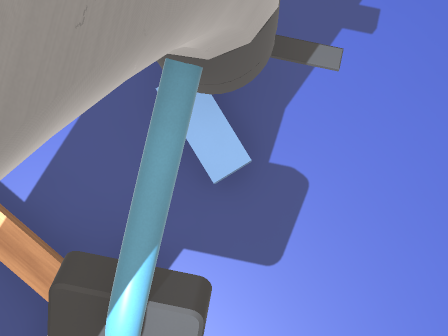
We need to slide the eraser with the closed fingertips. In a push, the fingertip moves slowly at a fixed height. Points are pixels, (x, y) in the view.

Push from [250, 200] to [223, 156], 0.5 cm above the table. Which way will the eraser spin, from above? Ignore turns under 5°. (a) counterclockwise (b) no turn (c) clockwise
b
